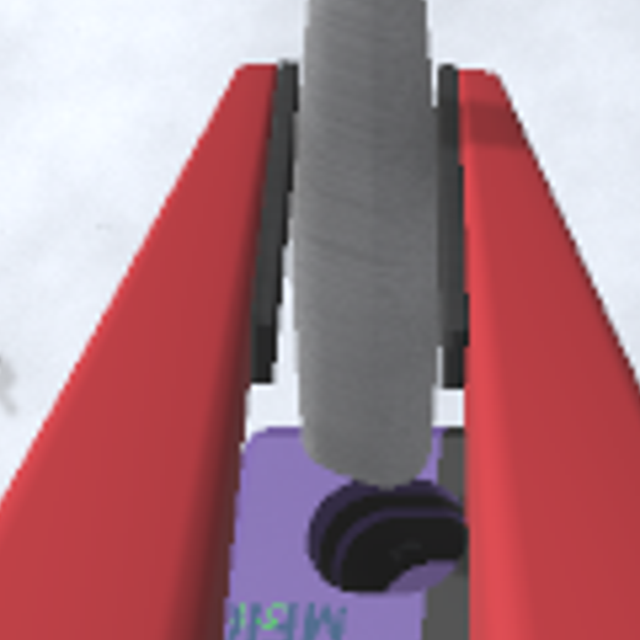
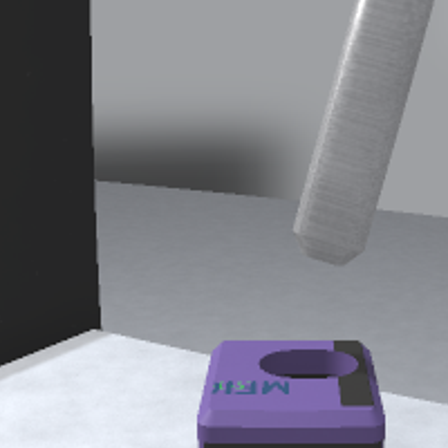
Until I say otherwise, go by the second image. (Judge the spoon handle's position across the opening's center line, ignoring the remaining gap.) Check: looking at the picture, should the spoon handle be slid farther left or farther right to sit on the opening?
Farther left
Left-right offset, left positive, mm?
-3 mm
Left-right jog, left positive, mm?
3 mm
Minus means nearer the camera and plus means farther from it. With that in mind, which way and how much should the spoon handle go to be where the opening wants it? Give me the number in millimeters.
-3 mm
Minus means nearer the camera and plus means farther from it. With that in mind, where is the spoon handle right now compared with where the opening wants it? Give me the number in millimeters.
+3 mm
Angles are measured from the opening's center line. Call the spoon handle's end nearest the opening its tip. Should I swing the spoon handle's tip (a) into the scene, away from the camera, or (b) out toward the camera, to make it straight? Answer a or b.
a
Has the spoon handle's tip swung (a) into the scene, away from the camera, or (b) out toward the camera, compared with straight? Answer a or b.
b
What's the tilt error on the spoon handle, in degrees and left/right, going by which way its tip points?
15° left
